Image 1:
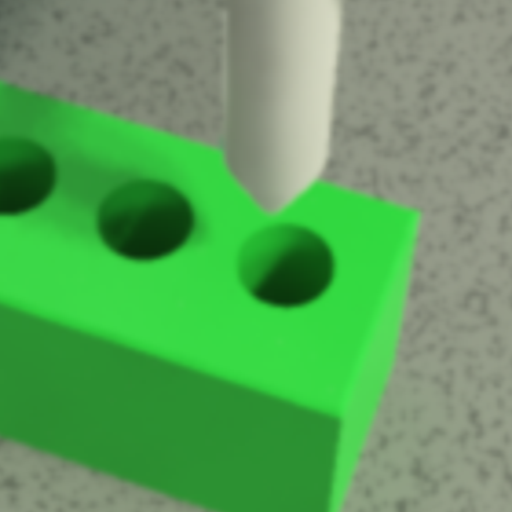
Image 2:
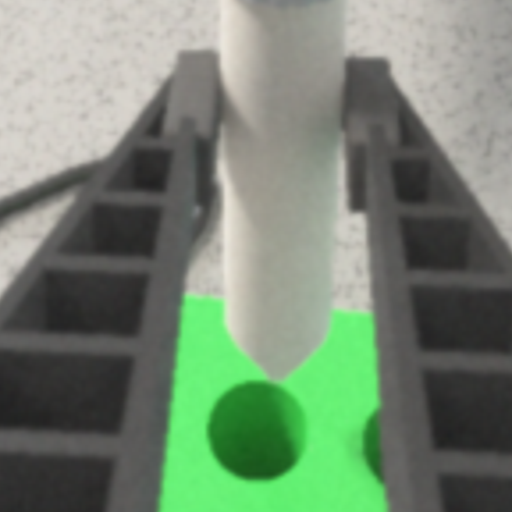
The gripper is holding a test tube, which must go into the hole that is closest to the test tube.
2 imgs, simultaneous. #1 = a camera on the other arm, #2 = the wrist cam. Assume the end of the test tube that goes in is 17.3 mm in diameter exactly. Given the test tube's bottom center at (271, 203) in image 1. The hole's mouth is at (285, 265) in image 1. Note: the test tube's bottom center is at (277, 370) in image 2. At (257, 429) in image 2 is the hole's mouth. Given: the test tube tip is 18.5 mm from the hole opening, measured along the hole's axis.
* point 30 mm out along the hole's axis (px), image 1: (292, 170)
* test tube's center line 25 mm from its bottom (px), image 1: (276, 117)
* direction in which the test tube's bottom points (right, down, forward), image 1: [-0.01, 0.56, 0.83]
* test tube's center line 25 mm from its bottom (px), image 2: (279, 277)
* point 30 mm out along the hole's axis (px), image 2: (258, 328)
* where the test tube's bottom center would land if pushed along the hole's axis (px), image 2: (275, 431)
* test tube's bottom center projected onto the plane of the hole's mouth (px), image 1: (268, 259)
